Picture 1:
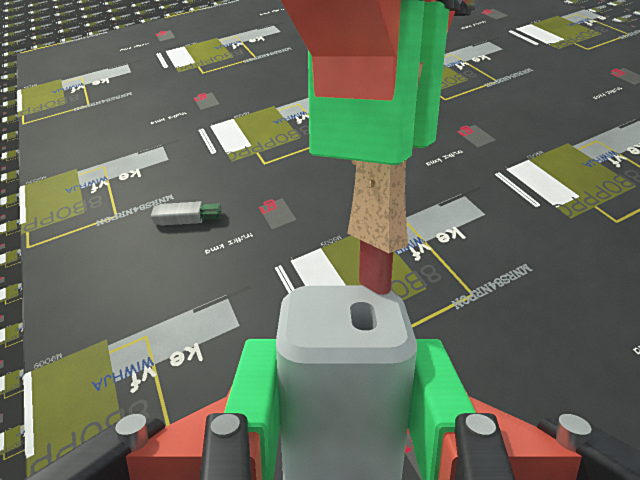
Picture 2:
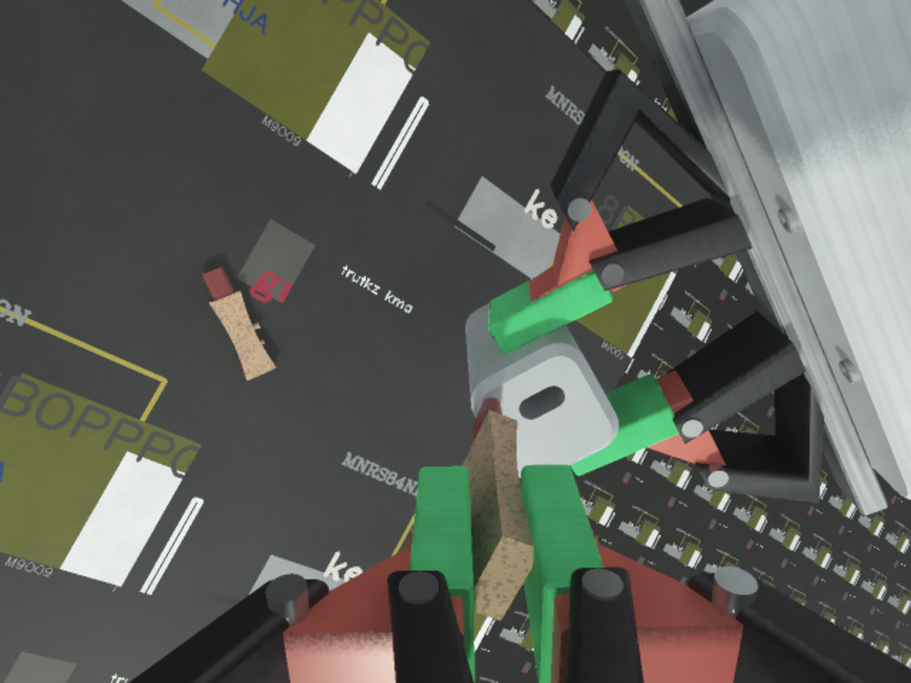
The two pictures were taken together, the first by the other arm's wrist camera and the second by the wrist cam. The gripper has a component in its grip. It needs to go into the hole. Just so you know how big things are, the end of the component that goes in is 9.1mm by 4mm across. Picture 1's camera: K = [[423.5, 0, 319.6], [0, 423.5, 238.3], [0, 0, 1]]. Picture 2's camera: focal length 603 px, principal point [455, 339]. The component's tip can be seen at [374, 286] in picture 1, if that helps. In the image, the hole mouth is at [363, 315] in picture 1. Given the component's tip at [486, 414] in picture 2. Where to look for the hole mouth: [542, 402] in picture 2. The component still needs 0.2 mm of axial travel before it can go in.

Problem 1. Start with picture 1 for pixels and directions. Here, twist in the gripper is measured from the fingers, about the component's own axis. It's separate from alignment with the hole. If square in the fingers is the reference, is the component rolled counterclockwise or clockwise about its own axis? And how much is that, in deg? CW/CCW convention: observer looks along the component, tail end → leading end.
clockwise, 24°
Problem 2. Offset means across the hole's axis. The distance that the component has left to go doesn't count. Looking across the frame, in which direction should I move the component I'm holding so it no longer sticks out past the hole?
To the left.
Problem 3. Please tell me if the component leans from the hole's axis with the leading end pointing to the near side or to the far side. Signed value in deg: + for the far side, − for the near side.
-1
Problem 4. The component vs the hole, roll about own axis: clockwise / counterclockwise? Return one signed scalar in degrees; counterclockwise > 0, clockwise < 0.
36
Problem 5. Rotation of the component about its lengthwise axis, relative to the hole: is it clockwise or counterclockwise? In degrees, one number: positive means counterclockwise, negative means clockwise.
36
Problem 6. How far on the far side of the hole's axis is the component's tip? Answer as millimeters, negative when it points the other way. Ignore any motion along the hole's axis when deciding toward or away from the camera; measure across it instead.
11.9
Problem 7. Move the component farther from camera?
No
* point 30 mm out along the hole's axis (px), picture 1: [370, 177]
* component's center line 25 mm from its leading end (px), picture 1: [379, 183]
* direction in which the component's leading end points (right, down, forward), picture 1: [0.01, 0.92, 0.40]
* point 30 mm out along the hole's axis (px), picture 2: [567, 481]
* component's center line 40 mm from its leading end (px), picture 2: [497, 538]
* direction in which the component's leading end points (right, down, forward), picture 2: [0.01, -0.35, 0.94]
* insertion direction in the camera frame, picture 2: [-0.01, -0.33, 0.94]
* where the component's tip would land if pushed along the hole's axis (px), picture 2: [486, 414]
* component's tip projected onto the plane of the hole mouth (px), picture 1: [374, 287]
